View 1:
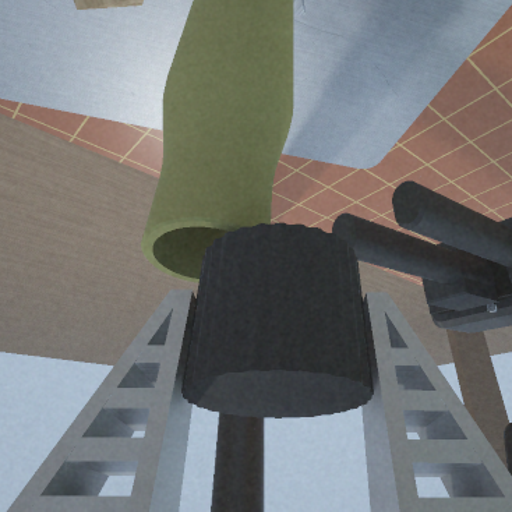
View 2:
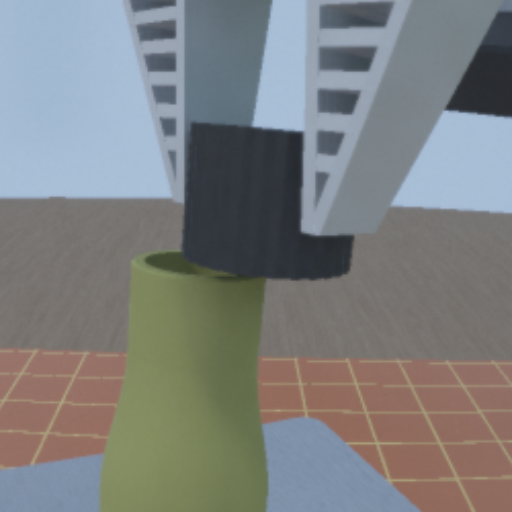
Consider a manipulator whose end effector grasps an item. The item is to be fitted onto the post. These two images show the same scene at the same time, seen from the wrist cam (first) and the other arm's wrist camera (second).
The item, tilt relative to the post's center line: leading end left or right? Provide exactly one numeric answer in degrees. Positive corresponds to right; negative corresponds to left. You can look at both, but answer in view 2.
0
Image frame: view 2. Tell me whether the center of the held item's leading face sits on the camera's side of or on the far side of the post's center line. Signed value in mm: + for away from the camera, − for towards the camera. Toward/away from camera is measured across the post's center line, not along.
-11.0
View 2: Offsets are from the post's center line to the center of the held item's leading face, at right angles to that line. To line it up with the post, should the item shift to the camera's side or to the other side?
the other side
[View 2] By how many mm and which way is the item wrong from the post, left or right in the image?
13.7 mm right
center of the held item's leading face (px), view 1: [280, 266]
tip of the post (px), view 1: [206, 256]
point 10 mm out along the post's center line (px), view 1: [199, 297]
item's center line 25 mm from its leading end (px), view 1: [278, 391]
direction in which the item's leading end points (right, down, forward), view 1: [0.00, -0.75, 0.66]
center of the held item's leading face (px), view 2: [265, 260]
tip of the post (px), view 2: [199, 262]
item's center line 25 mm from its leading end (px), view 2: [277, 134]
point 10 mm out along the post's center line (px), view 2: [202, 217]
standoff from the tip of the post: 4.0 mm
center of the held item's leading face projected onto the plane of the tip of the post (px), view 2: [263, 279]
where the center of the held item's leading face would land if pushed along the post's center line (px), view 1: [280, 250]
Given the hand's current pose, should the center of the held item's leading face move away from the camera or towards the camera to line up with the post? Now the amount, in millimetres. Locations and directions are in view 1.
away, 4.8 mm
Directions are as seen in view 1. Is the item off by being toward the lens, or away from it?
Toward the lens, 4.8 mm.
